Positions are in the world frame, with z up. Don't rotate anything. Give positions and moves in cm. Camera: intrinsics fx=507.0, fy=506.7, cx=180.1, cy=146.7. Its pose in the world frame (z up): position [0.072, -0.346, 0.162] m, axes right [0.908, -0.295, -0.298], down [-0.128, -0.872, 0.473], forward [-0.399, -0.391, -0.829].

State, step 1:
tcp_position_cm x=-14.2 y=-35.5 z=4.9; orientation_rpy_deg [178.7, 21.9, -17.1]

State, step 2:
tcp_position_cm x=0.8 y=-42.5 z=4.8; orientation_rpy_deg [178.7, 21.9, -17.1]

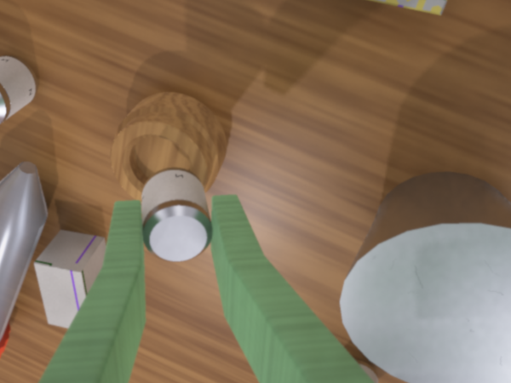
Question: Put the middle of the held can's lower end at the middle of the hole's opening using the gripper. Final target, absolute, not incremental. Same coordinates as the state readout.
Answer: x=0.1 y=-42.0 z=4.0

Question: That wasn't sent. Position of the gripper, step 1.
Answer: x=-14.2 y=-35.5 z=4.9

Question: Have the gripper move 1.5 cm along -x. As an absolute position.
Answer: x=-0.7 y=-42.5 z=4.8
